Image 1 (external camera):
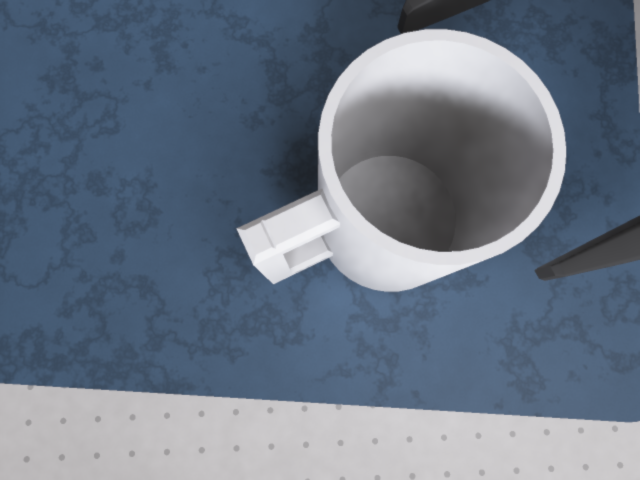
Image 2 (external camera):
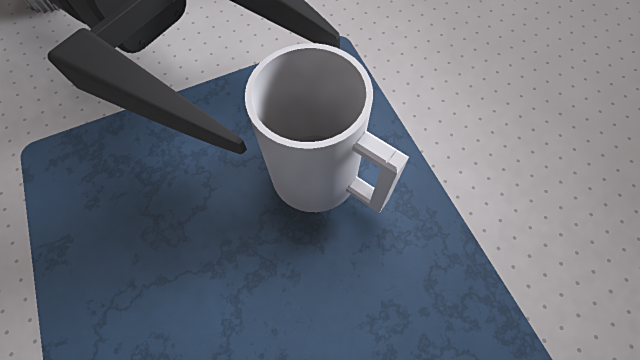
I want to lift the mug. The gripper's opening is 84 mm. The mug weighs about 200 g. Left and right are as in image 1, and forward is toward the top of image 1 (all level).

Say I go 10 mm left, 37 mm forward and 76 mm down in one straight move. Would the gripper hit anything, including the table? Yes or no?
Yes
